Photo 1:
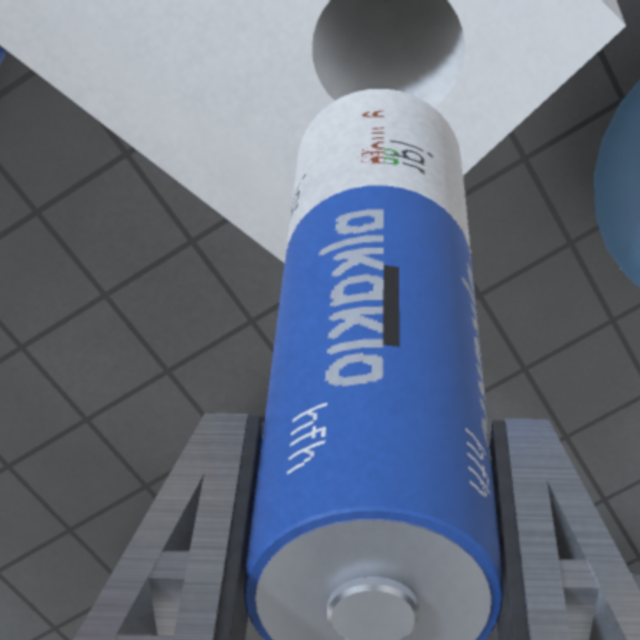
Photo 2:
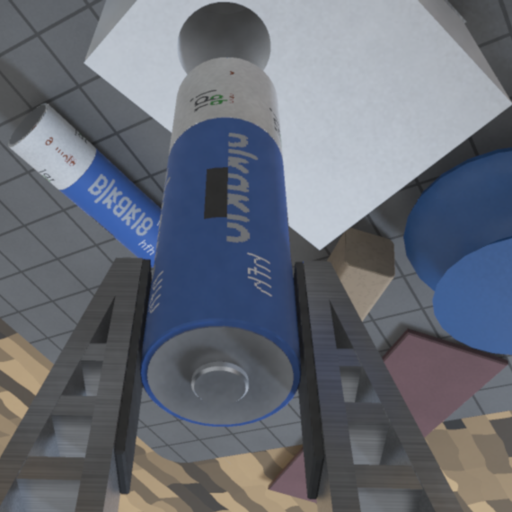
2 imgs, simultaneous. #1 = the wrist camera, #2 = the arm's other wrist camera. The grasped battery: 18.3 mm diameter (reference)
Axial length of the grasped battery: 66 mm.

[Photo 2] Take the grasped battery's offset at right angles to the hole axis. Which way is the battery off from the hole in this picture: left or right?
right
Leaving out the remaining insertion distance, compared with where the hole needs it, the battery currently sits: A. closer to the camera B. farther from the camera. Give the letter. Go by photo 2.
A
